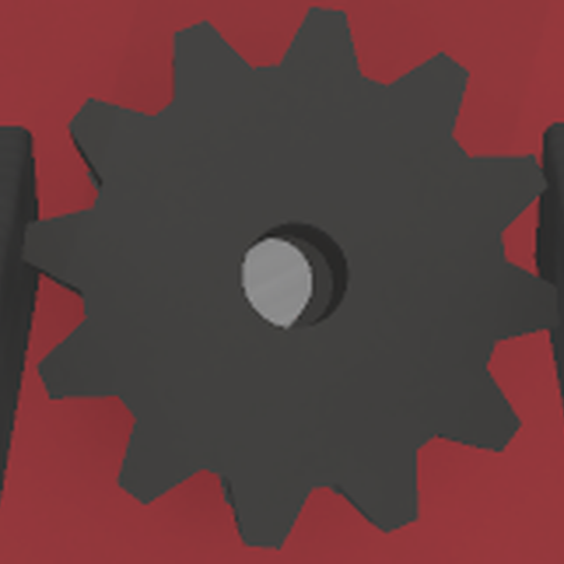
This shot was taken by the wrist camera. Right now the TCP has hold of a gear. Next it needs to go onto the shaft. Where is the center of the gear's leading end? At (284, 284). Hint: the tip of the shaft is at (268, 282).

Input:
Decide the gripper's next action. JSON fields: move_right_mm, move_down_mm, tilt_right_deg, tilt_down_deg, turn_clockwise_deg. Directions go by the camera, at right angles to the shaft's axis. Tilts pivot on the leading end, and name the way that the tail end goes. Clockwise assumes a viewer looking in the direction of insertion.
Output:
{"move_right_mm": -1.2, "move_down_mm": -0.8, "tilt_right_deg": -2, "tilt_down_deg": 0, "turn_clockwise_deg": 0}
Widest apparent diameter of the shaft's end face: 88 px
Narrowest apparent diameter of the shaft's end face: 87 px
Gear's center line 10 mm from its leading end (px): (291, 278)
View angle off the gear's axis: 4.4°
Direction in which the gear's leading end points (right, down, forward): [-0.08, 0.08, 0.99]
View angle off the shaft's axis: 3.2°
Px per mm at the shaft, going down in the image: 11.3
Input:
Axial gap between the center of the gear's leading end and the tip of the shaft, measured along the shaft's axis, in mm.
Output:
Hard to tell from nearly end-on: roughly 0 to 16 mm. A look from the side would help.
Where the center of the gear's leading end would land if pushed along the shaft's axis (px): (281, 291)
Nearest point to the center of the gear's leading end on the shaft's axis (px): (269, 275)
